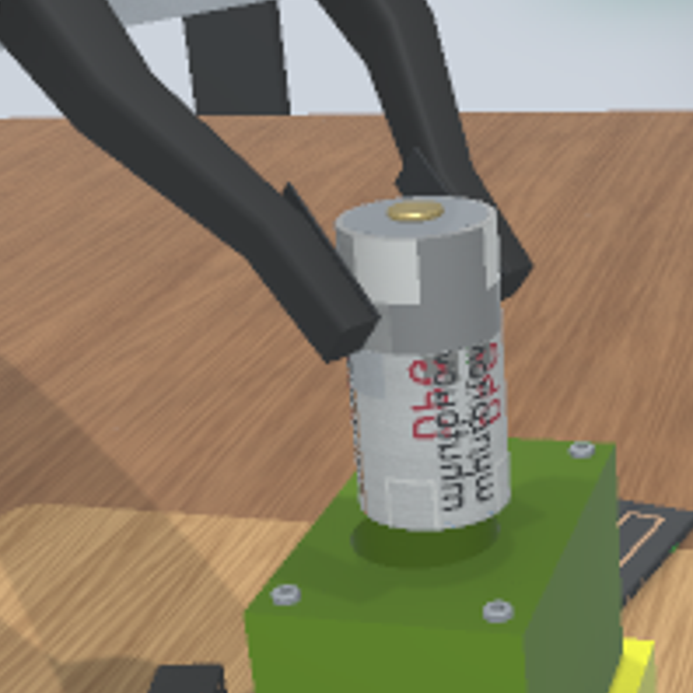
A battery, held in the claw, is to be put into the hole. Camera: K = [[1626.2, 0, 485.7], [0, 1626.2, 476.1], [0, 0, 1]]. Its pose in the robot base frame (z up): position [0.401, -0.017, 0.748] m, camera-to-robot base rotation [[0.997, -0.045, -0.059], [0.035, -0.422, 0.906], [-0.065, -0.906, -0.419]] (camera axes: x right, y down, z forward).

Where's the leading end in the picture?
(435, 499)
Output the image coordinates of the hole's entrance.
(425, 533)
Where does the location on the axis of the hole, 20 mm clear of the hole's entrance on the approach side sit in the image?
(415, 428)
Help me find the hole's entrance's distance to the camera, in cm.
28.7 cm
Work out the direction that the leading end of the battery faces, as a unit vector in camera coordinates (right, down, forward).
[0.05, 0.91, 0.41]
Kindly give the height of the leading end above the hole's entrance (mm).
8.0 mm
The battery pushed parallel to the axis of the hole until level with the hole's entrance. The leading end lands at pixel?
(438, 540)
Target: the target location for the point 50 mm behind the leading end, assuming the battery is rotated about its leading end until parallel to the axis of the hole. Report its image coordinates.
(410, 216)
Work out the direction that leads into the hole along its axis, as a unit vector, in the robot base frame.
[0.00, 0.00, -1.00]
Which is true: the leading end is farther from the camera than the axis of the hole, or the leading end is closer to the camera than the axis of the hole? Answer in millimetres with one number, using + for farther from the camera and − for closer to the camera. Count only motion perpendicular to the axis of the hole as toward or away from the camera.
-3.3
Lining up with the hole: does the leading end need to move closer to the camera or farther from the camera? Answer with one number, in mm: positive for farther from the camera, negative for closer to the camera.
3.3
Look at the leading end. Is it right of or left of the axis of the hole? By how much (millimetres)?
Right, 2.3 mm
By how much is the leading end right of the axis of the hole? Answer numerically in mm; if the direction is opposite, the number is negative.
2.3
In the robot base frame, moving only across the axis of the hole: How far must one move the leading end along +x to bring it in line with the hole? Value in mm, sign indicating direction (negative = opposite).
-2.6
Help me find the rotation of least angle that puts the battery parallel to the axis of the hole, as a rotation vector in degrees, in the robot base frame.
[1, -1, 0]
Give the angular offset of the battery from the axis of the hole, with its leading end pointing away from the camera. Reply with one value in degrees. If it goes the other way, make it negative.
-1
